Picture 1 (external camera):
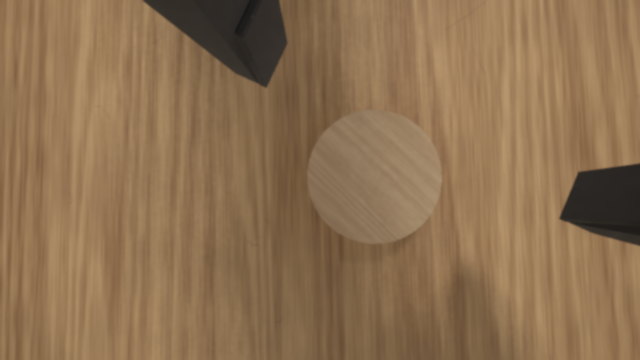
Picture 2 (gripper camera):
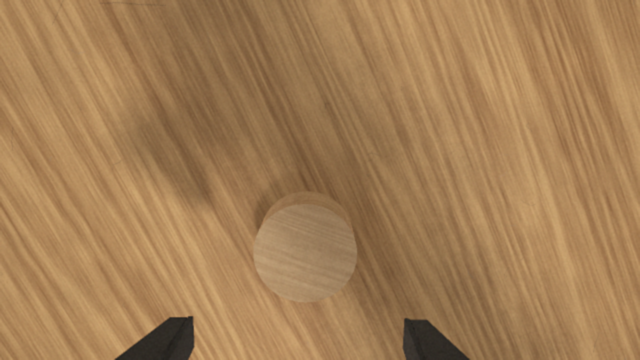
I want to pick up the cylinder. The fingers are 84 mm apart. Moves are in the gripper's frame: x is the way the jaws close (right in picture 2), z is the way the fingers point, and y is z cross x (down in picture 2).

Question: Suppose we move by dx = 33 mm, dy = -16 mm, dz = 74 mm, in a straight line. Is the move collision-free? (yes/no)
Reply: no
